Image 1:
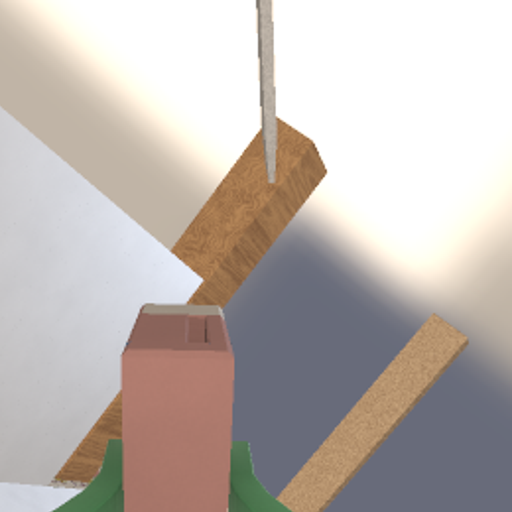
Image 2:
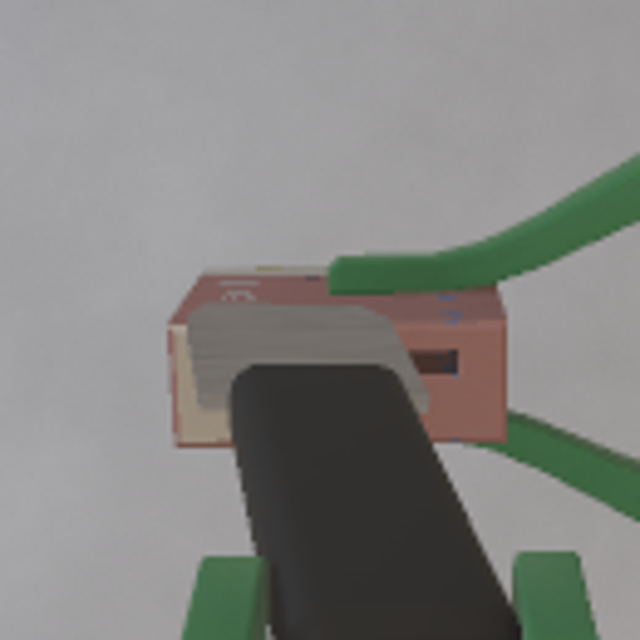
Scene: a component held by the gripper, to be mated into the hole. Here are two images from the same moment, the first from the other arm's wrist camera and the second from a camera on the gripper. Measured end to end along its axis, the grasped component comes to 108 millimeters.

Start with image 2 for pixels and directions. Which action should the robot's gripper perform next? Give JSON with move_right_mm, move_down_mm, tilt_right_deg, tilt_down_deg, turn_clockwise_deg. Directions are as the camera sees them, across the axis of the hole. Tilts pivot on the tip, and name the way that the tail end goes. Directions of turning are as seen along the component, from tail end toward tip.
{"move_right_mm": 10.4, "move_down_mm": 14.0, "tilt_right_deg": -9, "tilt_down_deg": -7, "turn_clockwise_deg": -4}

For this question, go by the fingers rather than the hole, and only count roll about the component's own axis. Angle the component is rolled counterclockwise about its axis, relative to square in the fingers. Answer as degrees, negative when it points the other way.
-4
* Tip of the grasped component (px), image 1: (269, 174)
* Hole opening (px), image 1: (197, 327)
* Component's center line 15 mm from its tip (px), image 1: (266, 88)
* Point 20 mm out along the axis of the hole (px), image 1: (199, 222)
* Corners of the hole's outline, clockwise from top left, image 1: (188, 315), (205, 315), (208, 342), (187, 342)
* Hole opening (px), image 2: (364, 364)
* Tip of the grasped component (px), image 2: (283, 307)
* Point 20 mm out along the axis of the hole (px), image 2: (362, 392)
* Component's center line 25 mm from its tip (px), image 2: (302, 364)
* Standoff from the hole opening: 29 mm
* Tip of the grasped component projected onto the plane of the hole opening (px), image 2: (295, 274)
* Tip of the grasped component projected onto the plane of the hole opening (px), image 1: (261, 320)
